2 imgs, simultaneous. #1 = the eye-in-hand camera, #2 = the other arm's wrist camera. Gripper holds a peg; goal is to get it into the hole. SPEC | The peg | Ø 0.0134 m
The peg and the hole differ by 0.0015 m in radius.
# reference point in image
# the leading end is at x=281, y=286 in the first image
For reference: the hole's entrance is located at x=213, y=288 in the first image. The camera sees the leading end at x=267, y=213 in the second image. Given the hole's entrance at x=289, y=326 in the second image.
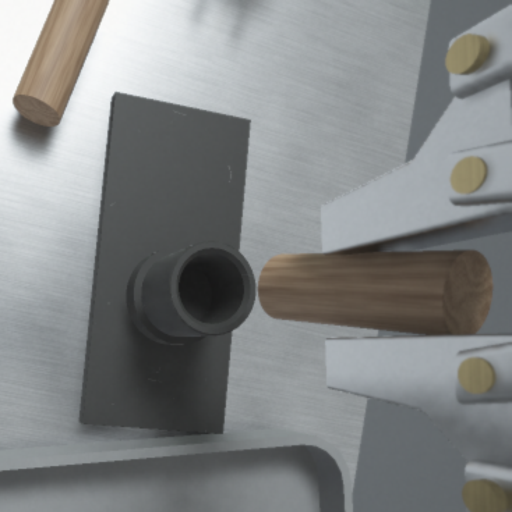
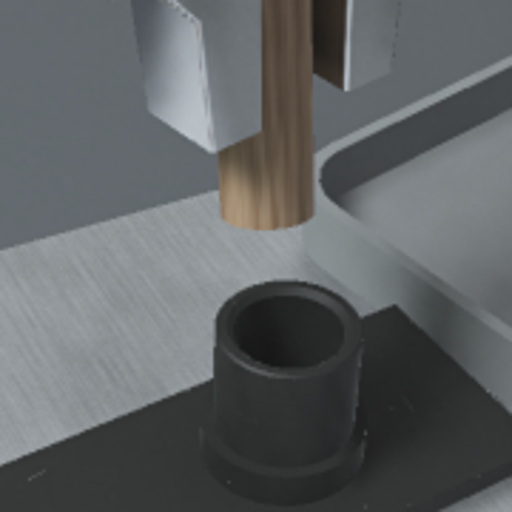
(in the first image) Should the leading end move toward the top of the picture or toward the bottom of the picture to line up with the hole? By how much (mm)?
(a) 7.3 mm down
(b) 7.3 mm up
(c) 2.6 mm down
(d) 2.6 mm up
d
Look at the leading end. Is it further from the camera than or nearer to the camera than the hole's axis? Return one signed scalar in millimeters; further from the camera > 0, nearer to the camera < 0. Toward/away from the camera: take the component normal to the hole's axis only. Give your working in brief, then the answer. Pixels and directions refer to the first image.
The first image: leading end at x=281, y=286, hole at x=213, y=288
The second image: leading end at x=267, y=213, hole at x=289, y=326
Let g be the gap along the axis, d the offset away from the first image's camera, and s the offset downward in the first image
s ≈ 2.6 mm
In the first image it looks 13.2 mm out along the axis: 0.46 g + 0.89 d - 0.02 s = 13.2
In the second image it looks 15.7 mm out along the axis: 0.76 g + 0.39 d + 0.52 s = 15.7
Solving: g = 15.3 mm, d = 7.0 mm
Final answer: 7.0
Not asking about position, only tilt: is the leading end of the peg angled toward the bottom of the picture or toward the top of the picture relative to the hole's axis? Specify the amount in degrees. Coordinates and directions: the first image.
Up, 10°
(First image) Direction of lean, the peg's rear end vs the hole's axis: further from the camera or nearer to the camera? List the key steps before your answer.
Leading end at x=281, y=286
30 mm back along its center line: x=431, y=293
If it were straight, that would be at x=395, y=266
The difference has a component of 37.1 px further from the camera
At about 5.38 px/mm, that's 37.1 / 5.38 = 6.9 mm
Its rear end leans asin(6.9 / 30) = 13° that way, so its leading end points nearer to the camera
Final answer: Further
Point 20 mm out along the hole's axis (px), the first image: x=261, y=277
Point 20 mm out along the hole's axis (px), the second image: x=296, y=214
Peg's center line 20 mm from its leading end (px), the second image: x=263, y=72
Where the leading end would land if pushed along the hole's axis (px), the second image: x=263, y=296
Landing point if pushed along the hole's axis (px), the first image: x=243, y=293
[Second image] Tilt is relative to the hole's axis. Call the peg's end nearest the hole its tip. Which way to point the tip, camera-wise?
Away from the camera.
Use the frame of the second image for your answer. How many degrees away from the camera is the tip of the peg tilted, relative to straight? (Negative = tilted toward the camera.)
-16°
